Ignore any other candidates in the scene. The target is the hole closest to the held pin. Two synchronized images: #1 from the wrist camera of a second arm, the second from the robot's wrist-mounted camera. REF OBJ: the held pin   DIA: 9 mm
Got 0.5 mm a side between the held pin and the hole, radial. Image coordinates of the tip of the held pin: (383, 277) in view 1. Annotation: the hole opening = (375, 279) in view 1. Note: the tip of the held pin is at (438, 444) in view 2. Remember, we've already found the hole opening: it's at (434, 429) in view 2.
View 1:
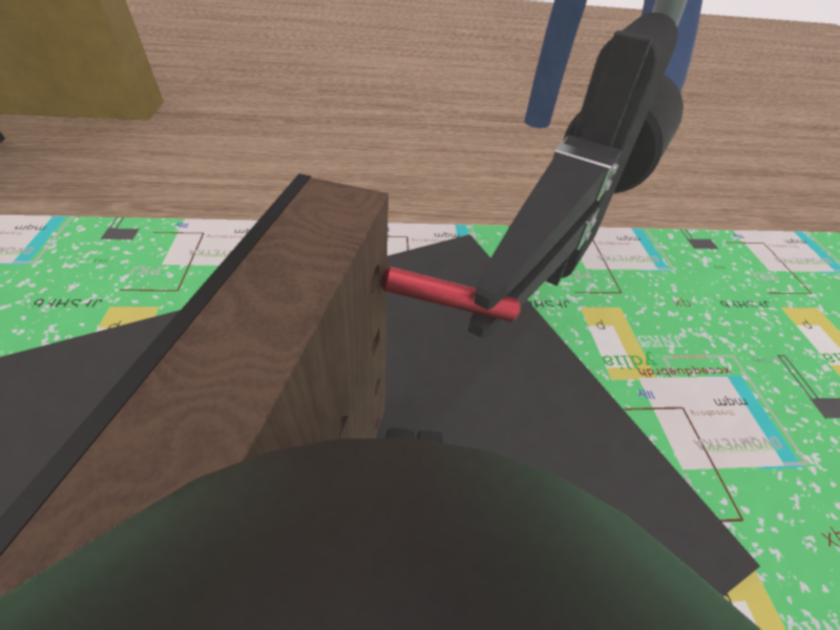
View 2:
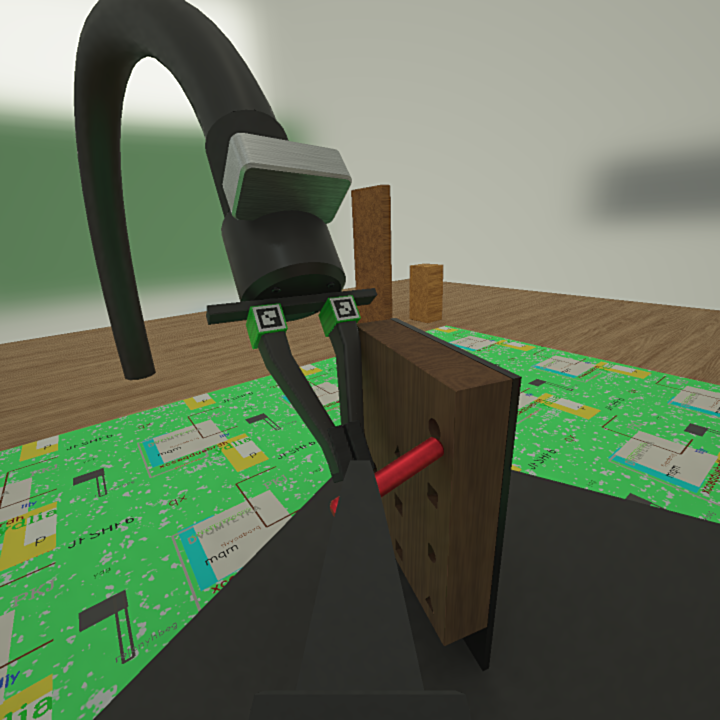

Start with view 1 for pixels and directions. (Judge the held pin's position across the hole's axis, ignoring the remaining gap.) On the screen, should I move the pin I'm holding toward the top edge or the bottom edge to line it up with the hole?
bottom
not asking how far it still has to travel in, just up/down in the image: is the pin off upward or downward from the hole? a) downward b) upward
b
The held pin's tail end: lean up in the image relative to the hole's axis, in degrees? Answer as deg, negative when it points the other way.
-1
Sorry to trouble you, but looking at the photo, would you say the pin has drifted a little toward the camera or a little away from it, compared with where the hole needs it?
away
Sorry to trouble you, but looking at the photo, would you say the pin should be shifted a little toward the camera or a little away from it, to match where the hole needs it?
toward
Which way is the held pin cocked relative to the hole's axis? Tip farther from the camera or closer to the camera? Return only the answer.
Closer
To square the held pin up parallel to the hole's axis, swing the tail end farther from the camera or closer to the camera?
Closer
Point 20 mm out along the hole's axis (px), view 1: (433, 292)
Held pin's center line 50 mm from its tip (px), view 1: (512, 310)
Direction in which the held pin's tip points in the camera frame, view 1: [-0.96, -0.23, -0.18]
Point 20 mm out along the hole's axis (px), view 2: (392, 439)
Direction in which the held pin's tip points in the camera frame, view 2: [0.83, -0.41, 0.39]
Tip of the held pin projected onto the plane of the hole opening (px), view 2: (440, 444)
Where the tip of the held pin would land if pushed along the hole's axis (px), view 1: (380, 277)
